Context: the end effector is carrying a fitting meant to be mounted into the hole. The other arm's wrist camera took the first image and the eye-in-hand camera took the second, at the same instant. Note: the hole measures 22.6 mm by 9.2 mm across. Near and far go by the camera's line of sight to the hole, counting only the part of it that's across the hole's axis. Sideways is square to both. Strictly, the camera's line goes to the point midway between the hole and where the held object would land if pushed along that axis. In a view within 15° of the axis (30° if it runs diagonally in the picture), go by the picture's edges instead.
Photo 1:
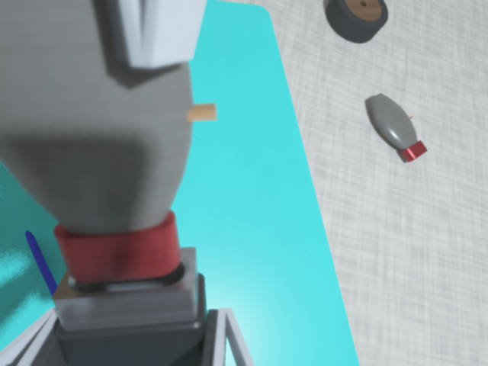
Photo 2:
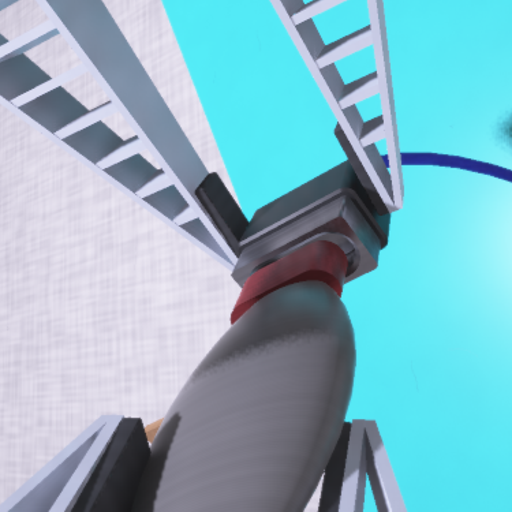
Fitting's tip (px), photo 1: x=126, y=264
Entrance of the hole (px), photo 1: x=130, y=270
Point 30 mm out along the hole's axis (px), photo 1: x=103, y=133
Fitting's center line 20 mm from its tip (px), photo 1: x=104, y=176
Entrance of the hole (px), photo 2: x=303, y=270
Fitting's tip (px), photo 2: x=296, y=273
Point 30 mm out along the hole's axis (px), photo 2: x=267, y=384
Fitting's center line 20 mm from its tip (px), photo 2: x=273, y=342
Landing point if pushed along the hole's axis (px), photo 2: x=299, y=264
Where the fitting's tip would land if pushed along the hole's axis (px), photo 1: x=129, y=276

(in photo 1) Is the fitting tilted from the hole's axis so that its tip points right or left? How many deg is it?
2 degrees right

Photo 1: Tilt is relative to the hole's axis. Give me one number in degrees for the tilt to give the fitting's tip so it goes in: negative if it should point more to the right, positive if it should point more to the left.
+2°

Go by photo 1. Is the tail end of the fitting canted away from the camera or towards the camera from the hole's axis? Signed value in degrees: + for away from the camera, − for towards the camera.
0

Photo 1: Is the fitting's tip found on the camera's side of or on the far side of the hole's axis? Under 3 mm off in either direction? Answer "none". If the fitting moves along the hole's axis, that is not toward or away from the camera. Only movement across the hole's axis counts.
none

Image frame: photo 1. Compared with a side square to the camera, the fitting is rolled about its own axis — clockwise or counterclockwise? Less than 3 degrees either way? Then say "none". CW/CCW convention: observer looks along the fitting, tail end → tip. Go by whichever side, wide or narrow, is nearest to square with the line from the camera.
Clockwise

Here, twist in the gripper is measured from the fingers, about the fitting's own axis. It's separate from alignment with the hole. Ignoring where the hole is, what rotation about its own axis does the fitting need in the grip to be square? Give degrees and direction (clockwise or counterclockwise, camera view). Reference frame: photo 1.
30° clockwise

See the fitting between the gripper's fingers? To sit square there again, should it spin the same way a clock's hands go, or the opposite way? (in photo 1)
It should spin the same way as a clock's hands, by 30°.

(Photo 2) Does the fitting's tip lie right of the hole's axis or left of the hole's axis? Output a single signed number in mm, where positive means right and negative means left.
-1.2

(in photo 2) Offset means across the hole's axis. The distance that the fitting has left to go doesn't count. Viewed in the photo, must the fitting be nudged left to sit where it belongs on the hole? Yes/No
No

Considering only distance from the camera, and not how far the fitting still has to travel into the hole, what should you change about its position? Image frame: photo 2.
Move it farther from the camera

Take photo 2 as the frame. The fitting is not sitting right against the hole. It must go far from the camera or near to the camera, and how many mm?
Far from the camera, by 1.1 mm.
